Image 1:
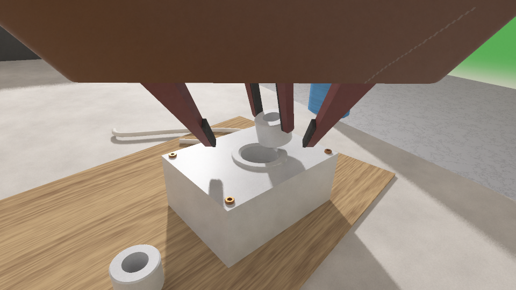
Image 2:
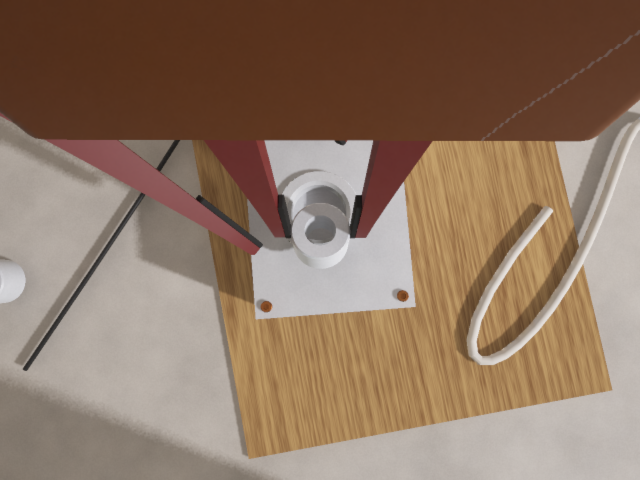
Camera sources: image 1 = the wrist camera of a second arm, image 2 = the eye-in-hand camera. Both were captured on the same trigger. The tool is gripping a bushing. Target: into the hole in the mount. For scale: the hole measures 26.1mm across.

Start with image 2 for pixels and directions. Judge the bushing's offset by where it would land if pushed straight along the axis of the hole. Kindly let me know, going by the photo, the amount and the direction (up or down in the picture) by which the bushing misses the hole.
Down, 14 mm
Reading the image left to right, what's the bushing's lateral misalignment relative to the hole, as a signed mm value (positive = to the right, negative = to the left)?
+1 mm
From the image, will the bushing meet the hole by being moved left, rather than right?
Yes
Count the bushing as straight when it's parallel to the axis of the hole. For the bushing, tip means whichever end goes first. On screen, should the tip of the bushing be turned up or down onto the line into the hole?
up
